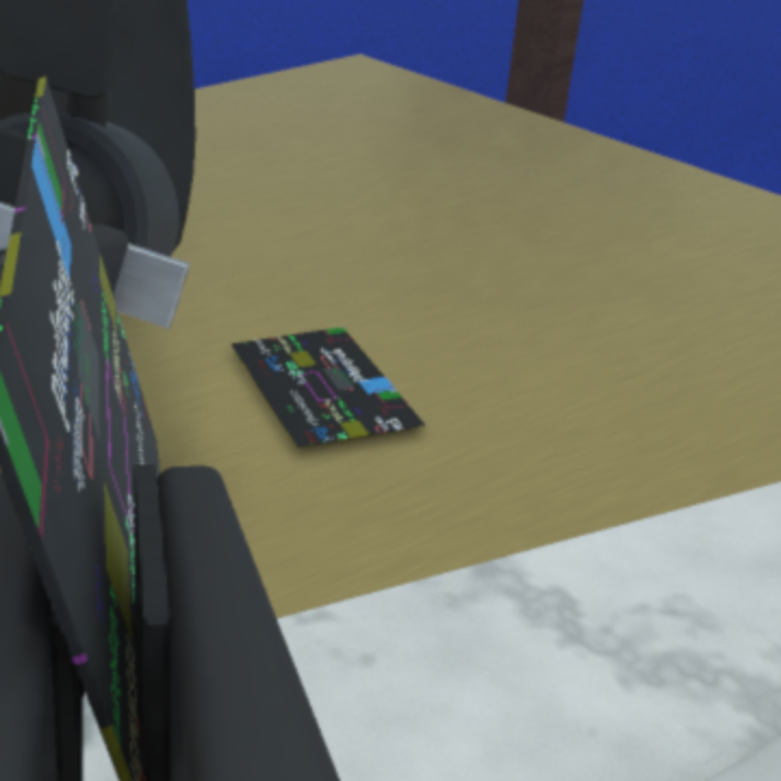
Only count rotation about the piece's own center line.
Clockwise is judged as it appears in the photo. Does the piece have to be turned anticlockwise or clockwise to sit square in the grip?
Clockwise
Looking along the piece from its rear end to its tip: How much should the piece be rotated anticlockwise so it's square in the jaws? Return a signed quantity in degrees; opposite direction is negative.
-15
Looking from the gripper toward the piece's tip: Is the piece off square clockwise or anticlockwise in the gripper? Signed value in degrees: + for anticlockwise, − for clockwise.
15
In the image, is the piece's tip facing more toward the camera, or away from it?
Away
